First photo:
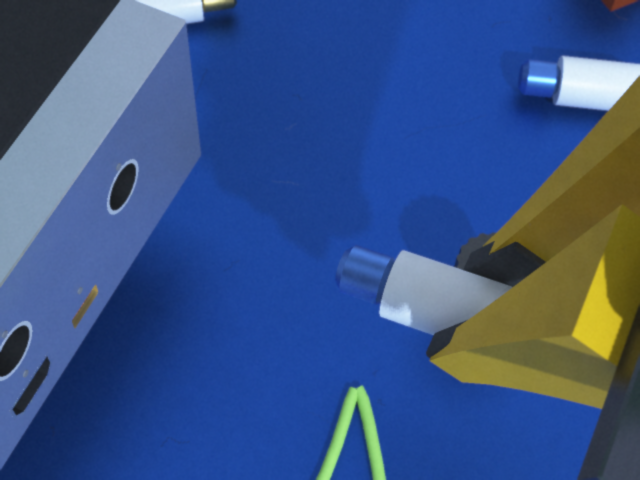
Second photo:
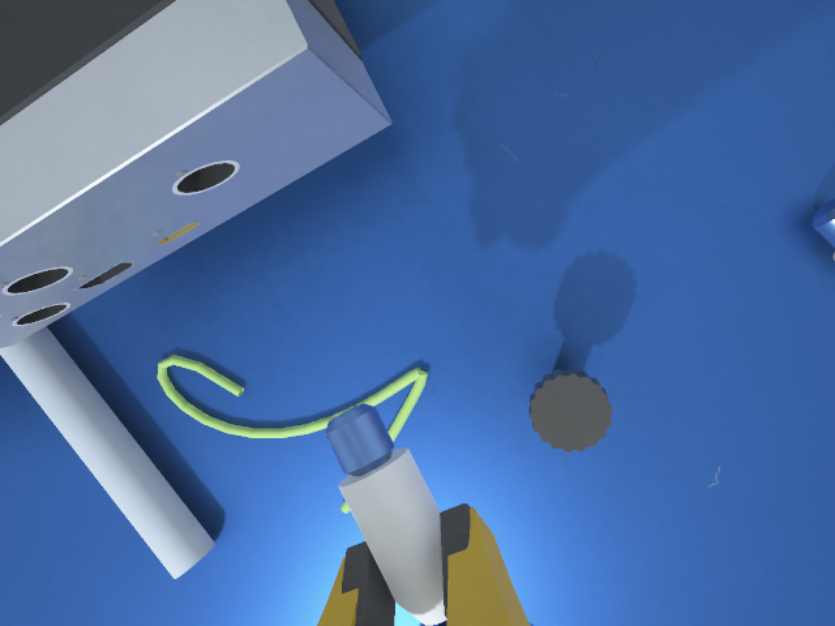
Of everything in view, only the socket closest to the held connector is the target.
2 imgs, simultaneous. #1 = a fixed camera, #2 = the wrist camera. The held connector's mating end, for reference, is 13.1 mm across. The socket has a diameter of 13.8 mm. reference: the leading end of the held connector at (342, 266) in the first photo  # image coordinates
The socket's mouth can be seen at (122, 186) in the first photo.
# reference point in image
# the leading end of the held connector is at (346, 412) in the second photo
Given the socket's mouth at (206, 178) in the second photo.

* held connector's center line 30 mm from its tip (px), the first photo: (451, 303)
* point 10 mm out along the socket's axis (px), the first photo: (155, 200)
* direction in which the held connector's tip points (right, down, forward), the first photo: [-0.92, -0.31, 0.24]
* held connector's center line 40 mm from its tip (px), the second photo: (424, 568)
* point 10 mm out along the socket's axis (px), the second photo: (226, 217)
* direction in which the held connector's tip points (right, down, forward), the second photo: [-0.46, -0.89, 0.06]
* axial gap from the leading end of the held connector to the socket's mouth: 62.7 mm
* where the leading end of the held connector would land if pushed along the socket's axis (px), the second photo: (223, 170)
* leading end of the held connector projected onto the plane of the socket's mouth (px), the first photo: (131, 177)
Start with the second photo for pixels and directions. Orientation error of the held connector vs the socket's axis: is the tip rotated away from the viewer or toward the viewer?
away
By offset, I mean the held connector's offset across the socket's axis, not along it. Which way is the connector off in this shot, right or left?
It's off to the right.
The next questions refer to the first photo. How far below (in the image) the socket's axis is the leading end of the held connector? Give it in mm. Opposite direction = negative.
-3.2
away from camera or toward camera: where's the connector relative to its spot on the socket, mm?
away from camera, 2.8 mm
